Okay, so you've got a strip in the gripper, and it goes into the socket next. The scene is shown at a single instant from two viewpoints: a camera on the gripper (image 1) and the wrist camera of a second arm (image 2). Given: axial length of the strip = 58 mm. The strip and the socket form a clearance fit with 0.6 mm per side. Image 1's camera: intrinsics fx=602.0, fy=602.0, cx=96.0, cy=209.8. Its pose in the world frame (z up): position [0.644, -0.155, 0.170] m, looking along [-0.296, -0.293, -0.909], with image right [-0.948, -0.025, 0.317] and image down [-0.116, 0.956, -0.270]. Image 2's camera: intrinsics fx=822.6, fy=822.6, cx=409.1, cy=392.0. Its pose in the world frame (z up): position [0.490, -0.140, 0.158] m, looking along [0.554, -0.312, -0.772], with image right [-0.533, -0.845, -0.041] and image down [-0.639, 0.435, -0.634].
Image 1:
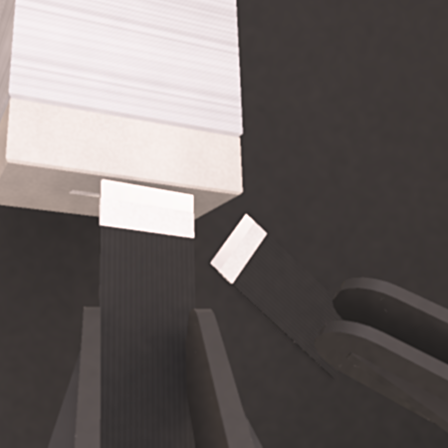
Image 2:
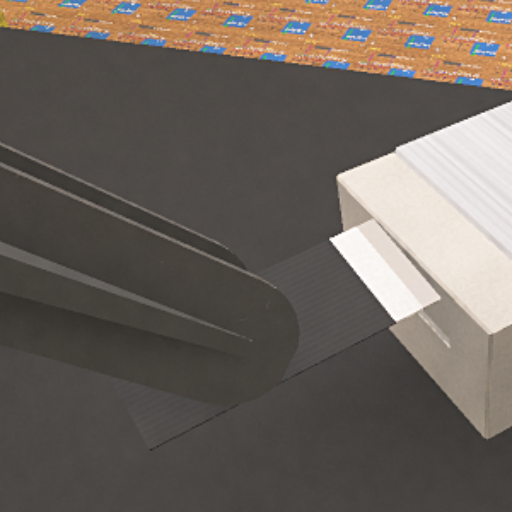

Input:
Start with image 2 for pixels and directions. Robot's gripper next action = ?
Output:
Twist the strip 8 degrees counterclockwise, as seen from its tail end. Shift the strip 9.3 mm down in the image and 11.7 mm farther from the camera. Then slide it straight in.
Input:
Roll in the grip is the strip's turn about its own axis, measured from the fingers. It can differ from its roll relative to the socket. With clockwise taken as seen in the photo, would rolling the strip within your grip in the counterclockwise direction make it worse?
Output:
No
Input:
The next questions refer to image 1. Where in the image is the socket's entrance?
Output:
[120, 198]
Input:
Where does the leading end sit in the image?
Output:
[148, 188]
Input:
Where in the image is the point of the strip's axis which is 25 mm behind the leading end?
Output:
[148, 300]
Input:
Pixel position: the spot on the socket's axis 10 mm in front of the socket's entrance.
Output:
[119, 237]
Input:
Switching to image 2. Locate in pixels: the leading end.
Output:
[406, 258]
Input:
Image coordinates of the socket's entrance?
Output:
[414, 306]
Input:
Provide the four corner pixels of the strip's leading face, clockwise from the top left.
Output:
[374, 219], [440, 297], [440, 299], [374, 222]
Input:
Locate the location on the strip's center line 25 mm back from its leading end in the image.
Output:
[291, 314]
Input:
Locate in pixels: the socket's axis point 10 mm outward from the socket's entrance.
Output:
[373, 326]
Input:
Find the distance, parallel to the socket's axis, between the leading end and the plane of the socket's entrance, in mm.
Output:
2.0 mm
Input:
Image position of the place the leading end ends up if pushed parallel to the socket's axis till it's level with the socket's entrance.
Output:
[415, 254]
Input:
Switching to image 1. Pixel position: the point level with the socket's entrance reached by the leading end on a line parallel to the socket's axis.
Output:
[148, 179]
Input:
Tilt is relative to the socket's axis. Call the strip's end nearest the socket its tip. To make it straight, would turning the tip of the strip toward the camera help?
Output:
No
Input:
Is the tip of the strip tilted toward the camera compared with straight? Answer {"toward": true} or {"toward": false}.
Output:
{"toward": true}
